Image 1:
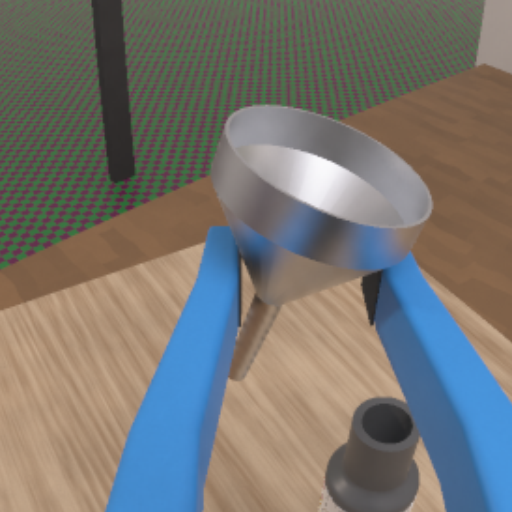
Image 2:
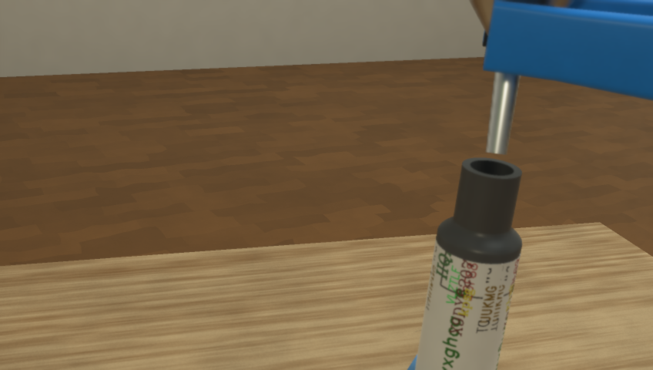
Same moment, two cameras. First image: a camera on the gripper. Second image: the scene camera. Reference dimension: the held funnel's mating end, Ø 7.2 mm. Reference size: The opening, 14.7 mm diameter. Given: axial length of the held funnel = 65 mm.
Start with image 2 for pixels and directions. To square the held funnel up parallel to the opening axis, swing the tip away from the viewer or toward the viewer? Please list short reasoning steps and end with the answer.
If it were straight, the held funnel would be seen about 73° from end-on
It's seen about 90° from end-on
Its top leans 90 - 73 = 17° away from the viewer, so its tip points toward the viewer
Answer: Away
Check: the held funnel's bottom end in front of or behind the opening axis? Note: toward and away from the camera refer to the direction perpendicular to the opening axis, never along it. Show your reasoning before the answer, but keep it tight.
Image 2: tip at (496, 153), opening at (491, 167)
Image 1: tip at (235, 372), opening at (387, 423)
Let g be the gap along the axis, d the offset away from image 2's camera, and s the offset to the right in image 2
s ≈ 0.4 mm
In image 2 it looks 4.1 mm out along the axis: 0.95 g + 0.32 d = 4.1
In image 1 it looks -41.0 mm across the axis (right is positive): 0.96 d + 0.28 s = -41.0
Solving: g = 18.7 mm, d = -42.8 mm
Answer: In front
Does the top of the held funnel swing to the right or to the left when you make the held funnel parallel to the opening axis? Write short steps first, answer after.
Tip at (496, 153)
20 mm back along its center line: (506, 80)
If it were straight, that would be at (509, 82)
The difference has a component of 2.7 px to the left
At about 3.8 px/mm, that's 2.7 / 3.8 = 0.7 mm
Its top leans asin(0.7 / 20) = 2° that way, so its tip points to the right
Answer: Right
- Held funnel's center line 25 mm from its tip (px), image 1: (267, 302)
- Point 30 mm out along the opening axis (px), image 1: (406, 347)
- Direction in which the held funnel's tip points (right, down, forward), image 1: [-0.31, 0.76, 0.57]
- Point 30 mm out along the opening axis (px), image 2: (507, 80)
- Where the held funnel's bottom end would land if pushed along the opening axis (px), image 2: (484, 215)
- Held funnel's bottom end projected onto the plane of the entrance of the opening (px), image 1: (235, 418)
